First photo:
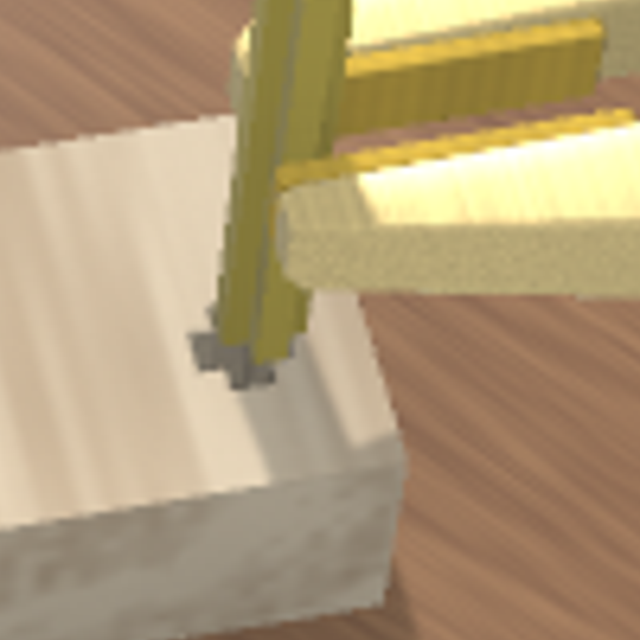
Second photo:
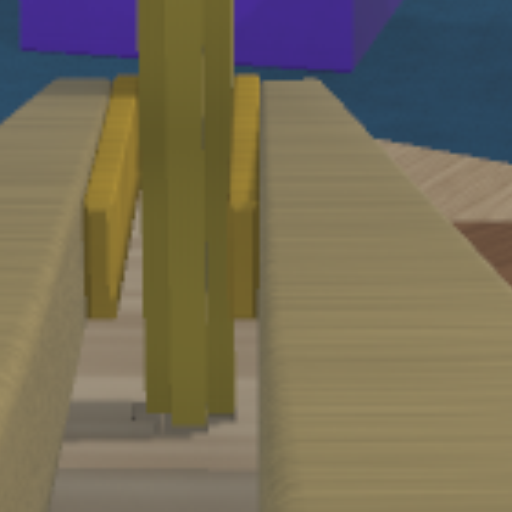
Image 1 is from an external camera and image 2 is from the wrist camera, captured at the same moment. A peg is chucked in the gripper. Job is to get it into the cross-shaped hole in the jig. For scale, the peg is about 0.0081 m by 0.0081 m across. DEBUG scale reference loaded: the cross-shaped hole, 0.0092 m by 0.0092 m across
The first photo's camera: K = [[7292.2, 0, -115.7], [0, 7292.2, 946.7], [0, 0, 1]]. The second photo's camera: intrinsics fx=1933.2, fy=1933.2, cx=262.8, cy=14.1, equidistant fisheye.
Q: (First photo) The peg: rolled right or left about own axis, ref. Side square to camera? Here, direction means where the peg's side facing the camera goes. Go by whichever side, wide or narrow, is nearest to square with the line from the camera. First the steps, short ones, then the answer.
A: Across its bottom, its midline runs from x=217, y=334 to x=302, y=320
Square to the camera, that would run from x=216, y=321 to x=303, y=333
So it's rolled about 21° right
So: Right
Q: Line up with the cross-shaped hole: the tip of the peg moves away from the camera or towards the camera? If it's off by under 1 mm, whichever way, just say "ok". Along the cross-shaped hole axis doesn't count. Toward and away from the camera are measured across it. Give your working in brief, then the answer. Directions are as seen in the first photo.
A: The first photo: bottom at x=259, y=327, cross-shaped hole at x=242, y=344
The second photo: bottom at x=190, y=407, cross-shaped hole at x=182, y=409
Let g be the gap along the axis, d the offset away from the first photo's camera, and s the offset to the right in the first photo
s ≈ 1.4 mm
In the first photo it looks 1.8 mm out along the axis: 0.58 g + 0.82 d = 1.8
In the second photo it looks 0.2 mm out along the axis: 0.9 g - 0.17 d - 0.41 s = 0.2
Solving: g = 1.1 mm, d = 1.4 mm
So: Towards
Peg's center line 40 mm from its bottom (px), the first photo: x=296, y=63
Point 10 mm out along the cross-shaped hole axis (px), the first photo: x=251, y=281
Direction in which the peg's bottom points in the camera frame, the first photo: [-0.04, 0.50, 0.86]
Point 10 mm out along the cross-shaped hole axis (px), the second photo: x=181, y=310
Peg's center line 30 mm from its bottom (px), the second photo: x=186, y=94
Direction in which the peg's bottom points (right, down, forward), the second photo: [0.00, 0.97, 0.25]
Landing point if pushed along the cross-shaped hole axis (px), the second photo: x=191, y=418
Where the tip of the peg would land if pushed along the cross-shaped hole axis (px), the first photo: x=258, y=334
